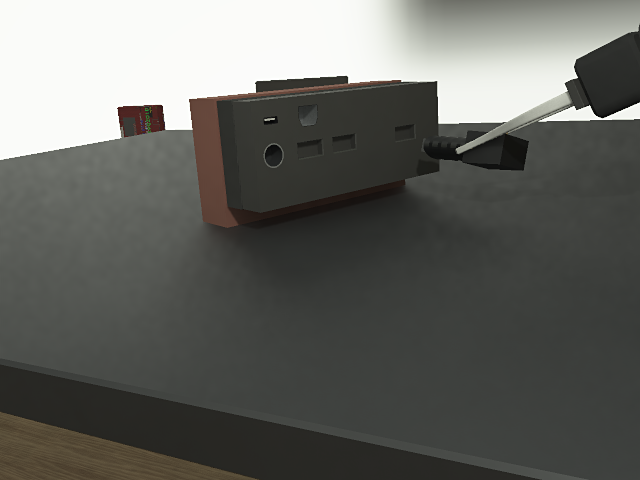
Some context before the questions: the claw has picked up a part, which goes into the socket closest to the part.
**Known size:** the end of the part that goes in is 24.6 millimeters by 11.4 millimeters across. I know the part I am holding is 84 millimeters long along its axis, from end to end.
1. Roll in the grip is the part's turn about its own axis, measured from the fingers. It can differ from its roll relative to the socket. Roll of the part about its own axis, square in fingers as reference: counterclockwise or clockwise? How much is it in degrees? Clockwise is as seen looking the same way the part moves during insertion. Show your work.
Across its tip, its midline runs from [429, 153] to [432, 141]
Square in the fingers, that would run from [431, 153] to [430, 141]
So it's rolled about 19° clockwise
Final answer: Clockwise, 19 degrees

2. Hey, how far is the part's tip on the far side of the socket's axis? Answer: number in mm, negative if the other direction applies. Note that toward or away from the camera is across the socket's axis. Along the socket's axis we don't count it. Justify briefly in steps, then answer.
Tip at [431, 147], socket at [405, 133]
Gap along the axis ≈ 28.8 mm
Pushed straight in, it lands at [406, 145]
Its miss has a component of 2.0 px away from the camera
Scale that way ≈ 0.76 px/mm
Offset = 2.0 / 0.76 = 2.6 mm
Final answer: 2.6

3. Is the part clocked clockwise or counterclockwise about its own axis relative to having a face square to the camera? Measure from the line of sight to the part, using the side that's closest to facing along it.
Clockwise

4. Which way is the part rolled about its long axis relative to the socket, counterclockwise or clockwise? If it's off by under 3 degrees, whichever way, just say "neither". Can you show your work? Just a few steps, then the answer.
Across its tip, its midline runs from [429, 153] to [432, 141]
Matched to the socket, that would run from [431, 153] to [430, 141]
So it's rolled about 17° clockwise
Final answer: Clockwise

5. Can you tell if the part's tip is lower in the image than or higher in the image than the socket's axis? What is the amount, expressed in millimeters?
Lower, 11.2 mm

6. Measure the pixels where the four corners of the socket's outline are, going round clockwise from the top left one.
[395, 128], [414, 124], [415, 137], [396, 141]

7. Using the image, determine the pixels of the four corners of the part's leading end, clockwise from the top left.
[423, 138], [440, 143], [438, 155], [421, 151]

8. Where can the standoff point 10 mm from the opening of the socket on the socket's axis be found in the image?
[413, 133]

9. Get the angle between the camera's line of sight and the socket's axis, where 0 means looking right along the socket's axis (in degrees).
47 degrees

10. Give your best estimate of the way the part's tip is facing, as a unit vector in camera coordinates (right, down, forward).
[-0.64, -0.15, 0.75]

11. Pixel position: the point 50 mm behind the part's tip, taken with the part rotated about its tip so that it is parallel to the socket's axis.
[478, 150]

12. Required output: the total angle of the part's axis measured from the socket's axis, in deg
0 degrees
